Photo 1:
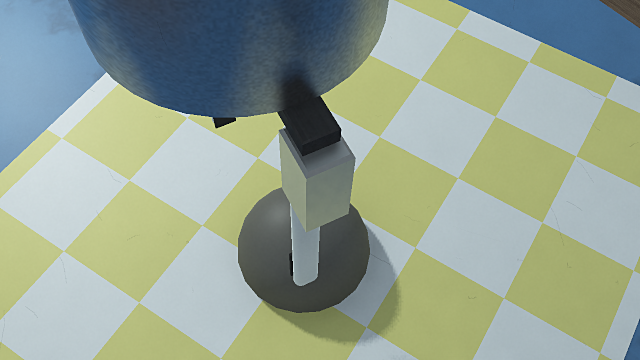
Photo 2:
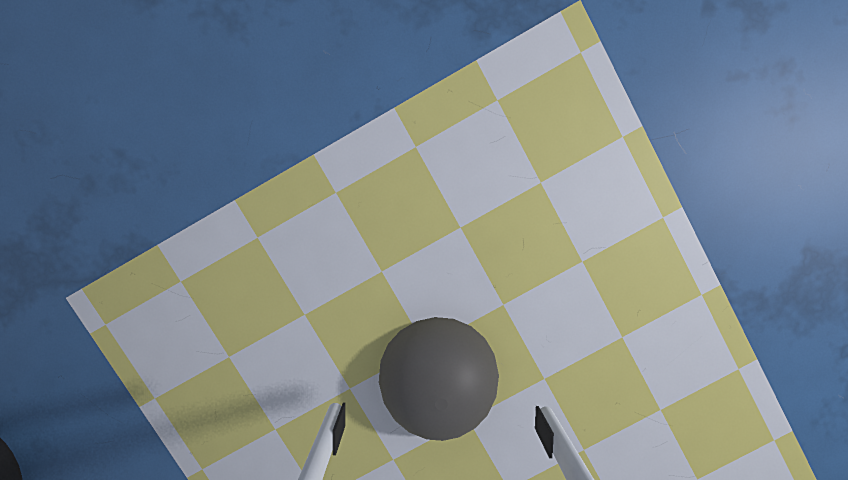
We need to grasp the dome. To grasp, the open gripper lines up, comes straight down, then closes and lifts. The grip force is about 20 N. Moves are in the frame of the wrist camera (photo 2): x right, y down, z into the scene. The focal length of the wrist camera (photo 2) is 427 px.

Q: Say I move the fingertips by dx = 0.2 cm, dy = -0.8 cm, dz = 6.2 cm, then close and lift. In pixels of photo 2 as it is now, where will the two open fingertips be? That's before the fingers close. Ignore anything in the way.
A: (370, 352) and (509, 355)

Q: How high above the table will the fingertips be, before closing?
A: 2.4 cm

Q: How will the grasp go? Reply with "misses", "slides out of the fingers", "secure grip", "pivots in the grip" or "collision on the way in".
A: slides out of the fingers

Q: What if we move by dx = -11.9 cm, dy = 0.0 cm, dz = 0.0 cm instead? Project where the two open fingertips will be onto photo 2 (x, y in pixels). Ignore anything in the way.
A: (52, 413) and (242, 416)

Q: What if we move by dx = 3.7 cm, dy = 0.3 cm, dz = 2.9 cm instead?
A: (434, 394) and (596, 397)
